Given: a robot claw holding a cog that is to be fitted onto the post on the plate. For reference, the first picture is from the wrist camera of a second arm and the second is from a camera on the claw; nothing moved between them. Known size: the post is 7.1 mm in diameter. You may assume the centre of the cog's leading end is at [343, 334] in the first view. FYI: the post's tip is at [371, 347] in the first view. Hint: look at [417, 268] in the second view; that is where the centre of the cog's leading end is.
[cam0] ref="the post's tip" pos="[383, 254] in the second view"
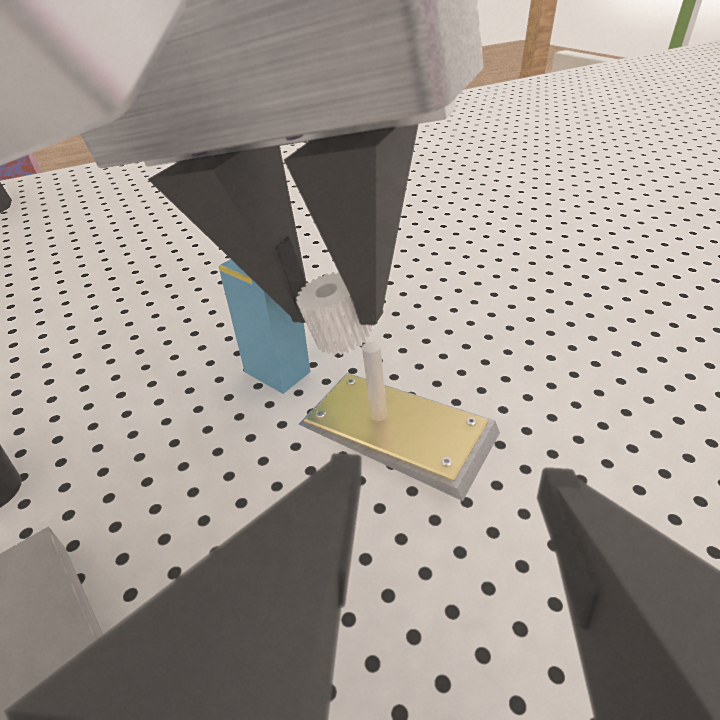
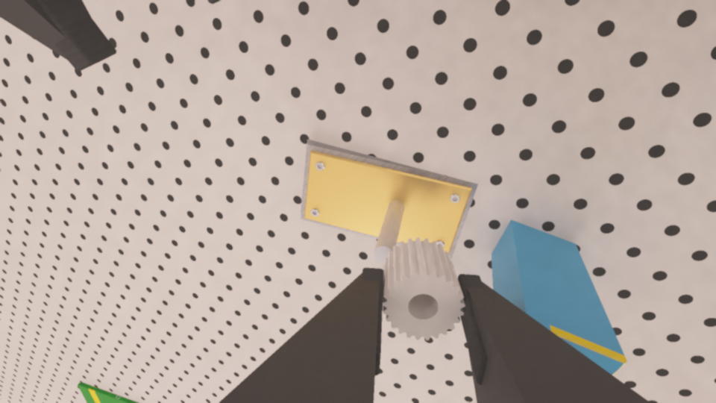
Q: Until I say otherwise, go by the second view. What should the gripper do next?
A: Tilt the cog's tail end 7 deg left and 9 deg away from the camera, pivoting on its leading end. Shift the cog 12.4 mm left and 0.8 mm towards the camera. Then guide it straight on.
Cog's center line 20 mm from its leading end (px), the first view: [327, 294]
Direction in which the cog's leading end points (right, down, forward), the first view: [0.28, 0.71, 0.64]
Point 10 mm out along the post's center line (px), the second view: [378, 272]
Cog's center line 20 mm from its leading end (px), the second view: [422, 303]
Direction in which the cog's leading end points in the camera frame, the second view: [0.09, -0.33, 0.94]
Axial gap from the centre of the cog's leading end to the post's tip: 2.3 mm
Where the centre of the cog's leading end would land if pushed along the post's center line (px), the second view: [418, 264]
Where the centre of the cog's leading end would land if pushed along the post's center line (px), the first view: [344, 339]
